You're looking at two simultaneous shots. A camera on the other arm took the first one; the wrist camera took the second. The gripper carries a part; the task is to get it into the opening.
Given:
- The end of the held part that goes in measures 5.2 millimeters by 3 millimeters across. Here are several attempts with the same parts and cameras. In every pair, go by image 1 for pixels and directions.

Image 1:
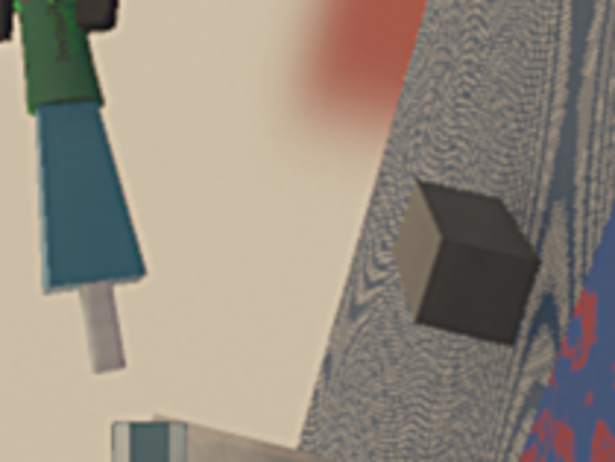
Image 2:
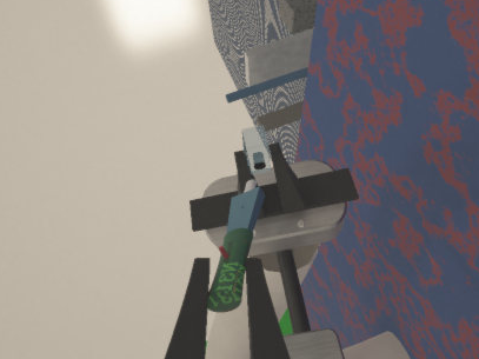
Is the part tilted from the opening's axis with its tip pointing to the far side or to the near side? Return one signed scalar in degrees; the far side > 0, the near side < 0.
-1
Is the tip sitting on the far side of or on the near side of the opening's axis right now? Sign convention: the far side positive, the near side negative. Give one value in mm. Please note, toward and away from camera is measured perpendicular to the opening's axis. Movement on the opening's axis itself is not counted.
-4.3
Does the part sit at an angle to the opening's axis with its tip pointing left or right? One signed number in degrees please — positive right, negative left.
+11
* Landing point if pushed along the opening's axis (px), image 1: [108, 421]

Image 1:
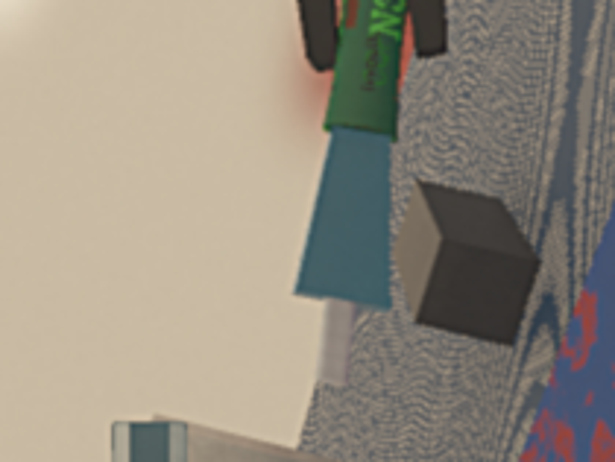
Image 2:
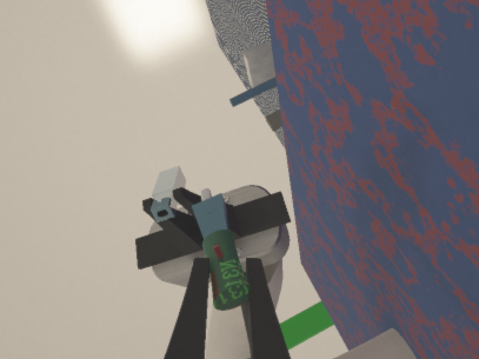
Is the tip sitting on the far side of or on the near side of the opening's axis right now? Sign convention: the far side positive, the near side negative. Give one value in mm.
+10.1
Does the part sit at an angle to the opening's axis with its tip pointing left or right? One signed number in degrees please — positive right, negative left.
-11
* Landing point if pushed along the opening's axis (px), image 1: [333, 423]

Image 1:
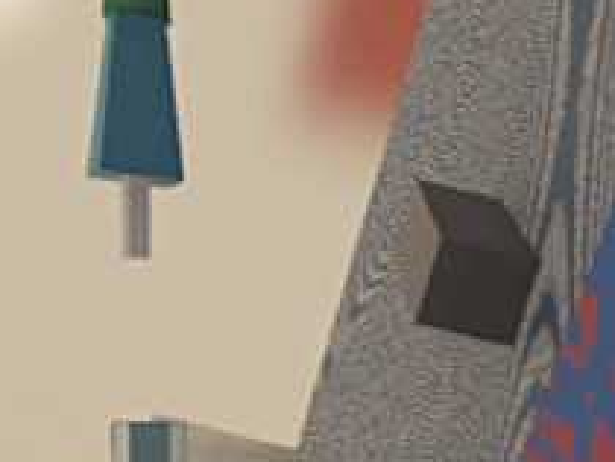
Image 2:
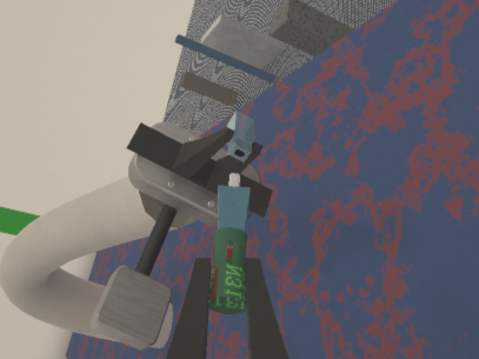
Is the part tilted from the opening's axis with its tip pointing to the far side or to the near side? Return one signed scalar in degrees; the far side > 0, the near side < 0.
0
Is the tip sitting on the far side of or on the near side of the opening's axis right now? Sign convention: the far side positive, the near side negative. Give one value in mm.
+0.3
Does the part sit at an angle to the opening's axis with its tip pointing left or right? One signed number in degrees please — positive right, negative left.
0
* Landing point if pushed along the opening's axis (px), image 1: [134, 422]
